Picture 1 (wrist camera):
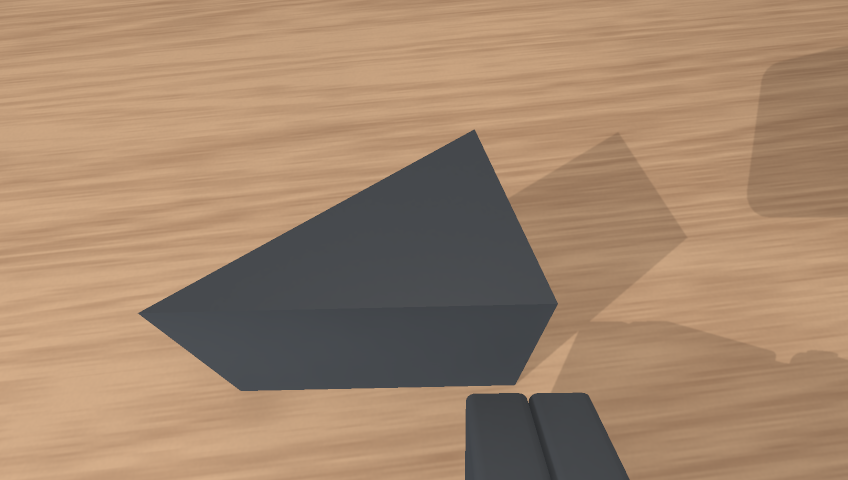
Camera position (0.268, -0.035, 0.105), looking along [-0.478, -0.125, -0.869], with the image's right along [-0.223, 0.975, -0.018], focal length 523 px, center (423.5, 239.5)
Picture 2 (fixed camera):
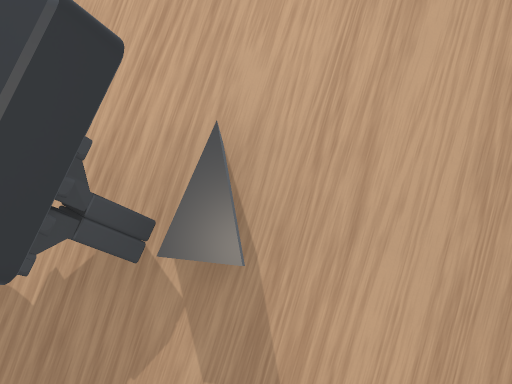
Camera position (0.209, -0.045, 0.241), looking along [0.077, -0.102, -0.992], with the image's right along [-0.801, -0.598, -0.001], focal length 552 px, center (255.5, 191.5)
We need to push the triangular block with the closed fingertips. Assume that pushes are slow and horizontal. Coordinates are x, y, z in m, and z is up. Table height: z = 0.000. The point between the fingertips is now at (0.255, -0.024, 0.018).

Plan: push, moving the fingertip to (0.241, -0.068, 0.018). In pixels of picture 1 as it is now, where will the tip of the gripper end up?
(284, 318)

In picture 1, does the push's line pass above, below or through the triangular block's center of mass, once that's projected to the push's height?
Below it

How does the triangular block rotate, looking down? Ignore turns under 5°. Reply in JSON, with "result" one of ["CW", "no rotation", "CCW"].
{"result": "CW"}

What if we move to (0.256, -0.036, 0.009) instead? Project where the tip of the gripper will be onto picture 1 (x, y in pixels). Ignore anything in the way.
(448, 456)
